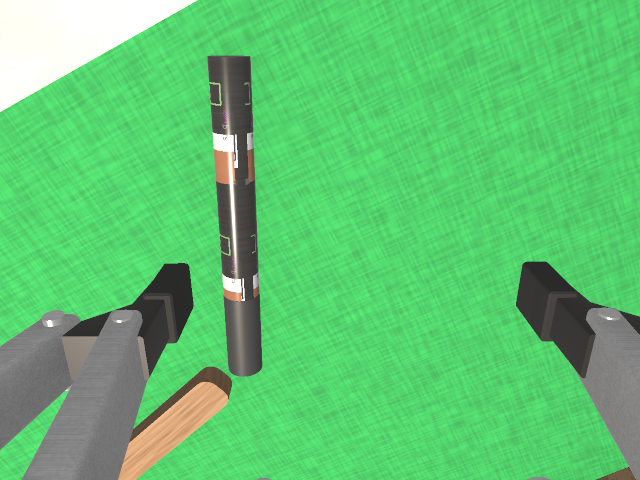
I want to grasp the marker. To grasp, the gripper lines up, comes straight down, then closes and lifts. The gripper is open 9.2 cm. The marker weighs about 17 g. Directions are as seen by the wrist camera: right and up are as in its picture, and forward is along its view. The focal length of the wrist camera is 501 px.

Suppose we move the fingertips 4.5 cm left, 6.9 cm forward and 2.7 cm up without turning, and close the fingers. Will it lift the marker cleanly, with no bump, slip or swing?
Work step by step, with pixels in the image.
Open fingertips: (126, 207) and (346, 206)
Their height above the table: 0.9 cm
Way in: clear.
The fingers overlap it by 0.8 cm from their tips.
Width at the pads: 1.5 cm
Once gripped, the pads press on it about 5° from head-on.
Weight: about 17 g
Center of mass: (238, 231), 1.1 cm horizontally from the middle of where it's gripped
The pads can hold that.
Answer: Yes.
